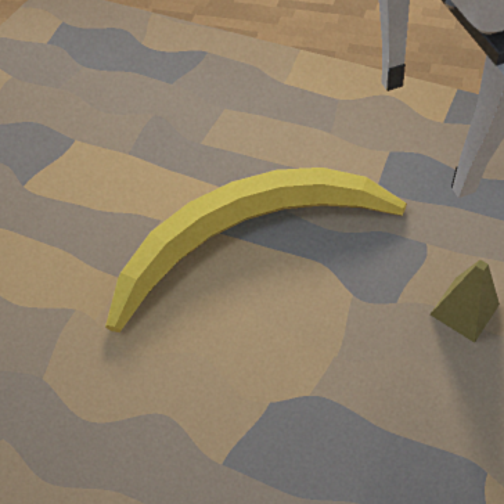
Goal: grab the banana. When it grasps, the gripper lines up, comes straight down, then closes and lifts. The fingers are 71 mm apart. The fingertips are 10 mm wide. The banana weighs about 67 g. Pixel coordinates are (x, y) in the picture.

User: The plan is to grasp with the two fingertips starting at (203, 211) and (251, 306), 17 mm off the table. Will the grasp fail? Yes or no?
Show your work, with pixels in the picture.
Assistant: Way in: a finger hits the banana at (208, 200).
Answer: Yes
